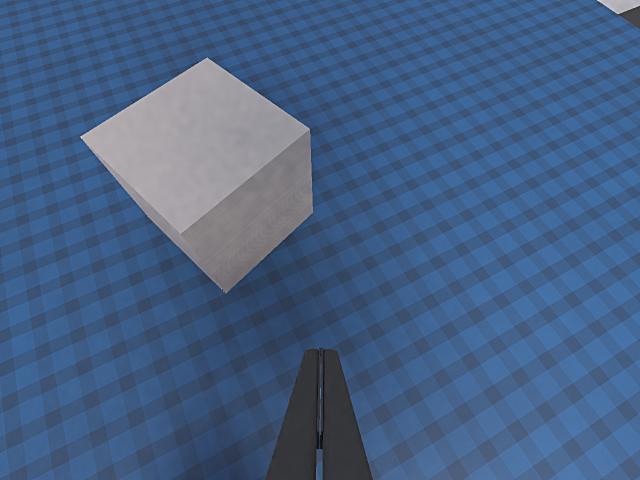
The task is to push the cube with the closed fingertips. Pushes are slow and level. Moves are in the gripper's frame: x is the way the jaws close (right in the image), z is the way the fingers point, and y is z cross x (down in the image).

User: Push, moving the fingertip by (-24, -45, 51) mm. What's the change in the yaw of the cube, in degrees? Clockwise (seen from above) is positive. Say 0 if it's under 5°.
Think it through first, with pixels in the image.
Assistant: The push goes from (321, 355) to (267, 186).
In the image, it goes mostly up.
The center of mass is at (216, 181).
The push's line passes right of the center of mass.
Pushing up, right of the center of mass, turns it counterclockwise.
Answer: -18
